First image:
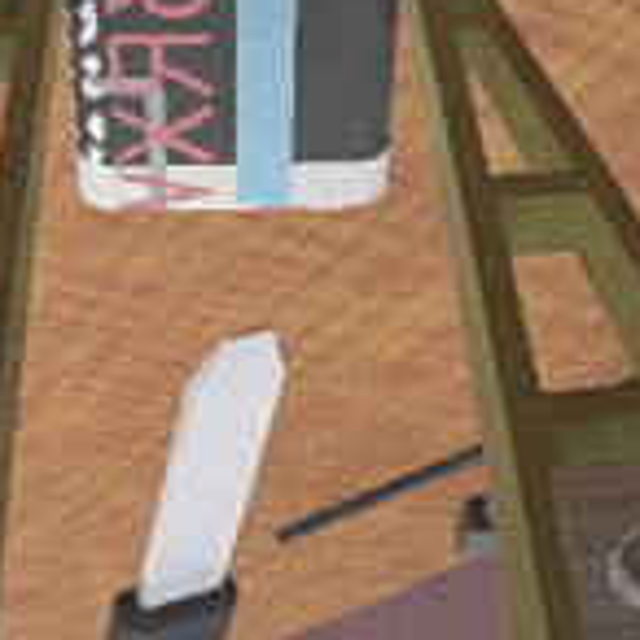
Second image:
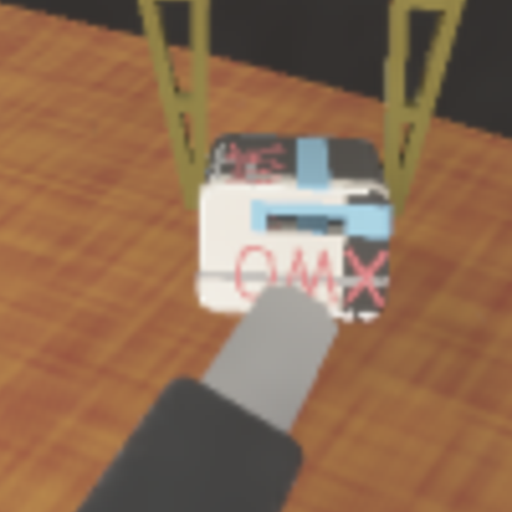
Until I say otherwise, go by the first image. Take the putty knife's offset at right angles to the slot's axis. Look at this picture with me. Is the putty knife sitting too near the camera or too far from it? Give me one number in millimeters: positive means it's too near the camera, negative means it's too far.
-3.6 mm
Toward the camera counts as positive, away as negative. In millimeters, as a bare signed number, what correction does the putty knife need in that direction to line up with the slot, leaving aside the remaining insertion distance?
3.6
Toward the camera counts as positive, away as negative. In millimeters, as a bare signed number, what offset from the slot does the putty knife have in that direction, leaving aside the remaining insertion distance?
-3.6
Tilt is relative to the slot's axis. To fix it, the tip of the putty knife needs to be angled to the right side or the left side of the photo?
It needs to be angled to the left side.
